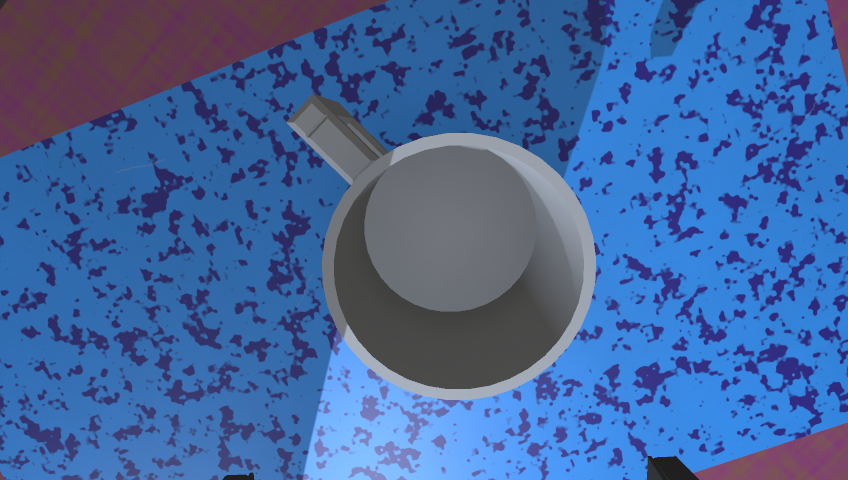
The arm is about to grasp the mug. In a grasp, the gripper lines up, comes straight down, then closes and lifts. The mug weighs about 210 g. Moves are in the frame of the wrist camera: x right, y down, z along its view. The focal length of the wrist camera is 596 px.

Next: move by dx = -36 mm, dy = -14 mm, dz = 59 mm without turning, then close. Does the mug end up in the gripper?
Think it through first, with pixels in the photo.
Open fingertips: (200, 374) and (476, 361)
Their height above the table: 62 mm
Way in: a finger hits the mug at (484, 395).
Answer: No
